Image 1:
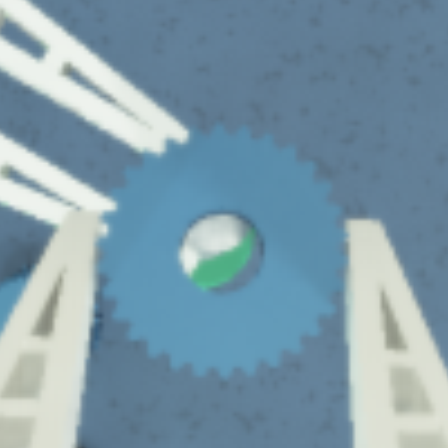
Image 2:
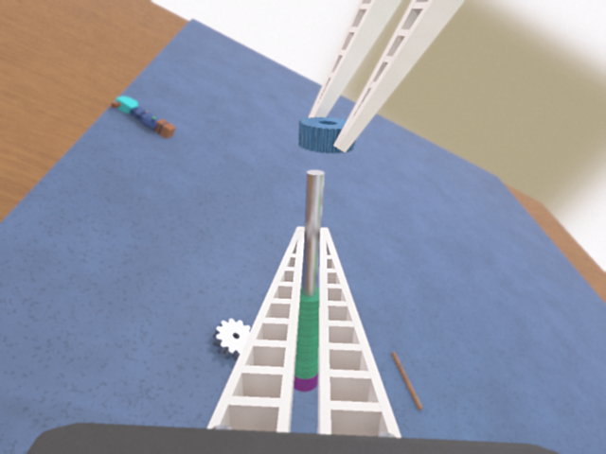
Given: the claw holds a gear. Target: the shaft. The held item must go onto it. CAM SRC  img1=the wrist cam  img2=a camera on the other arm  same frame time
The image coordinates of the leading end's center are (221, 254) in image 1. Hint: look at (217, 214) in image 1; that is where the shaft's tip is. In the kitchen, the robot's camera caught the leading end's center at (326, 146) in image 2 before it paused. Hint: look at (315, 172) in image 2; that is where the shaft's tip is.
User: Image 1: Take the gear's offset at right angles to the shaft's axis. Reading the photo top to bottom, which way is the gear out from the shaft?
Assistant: Toward the bottom
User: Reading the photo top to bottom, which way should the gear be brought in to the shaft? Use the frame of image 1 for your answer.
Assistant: Toward the top
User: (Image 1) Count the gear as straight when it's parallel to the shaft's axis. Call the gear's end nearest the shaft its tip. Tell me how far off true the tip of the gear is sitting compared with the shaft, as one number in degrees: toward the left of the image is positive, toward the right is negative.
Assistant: -2.4°
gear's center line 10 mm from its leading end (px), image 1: (221, 251)
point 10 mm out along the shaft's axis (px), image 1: (221, 210)
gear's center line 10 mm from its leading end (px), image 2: (327, 123)
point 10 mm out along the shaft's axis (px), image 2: (316, 151)
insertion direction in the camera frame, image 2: [-0.05, 0.91, 0.40]
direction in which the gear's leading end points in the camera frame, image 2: [-0.06, 0.90, 0.44]
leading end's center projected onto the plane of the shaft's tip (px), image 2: (324, 171)
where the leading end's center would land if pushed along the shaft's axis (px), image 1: (217, 256)
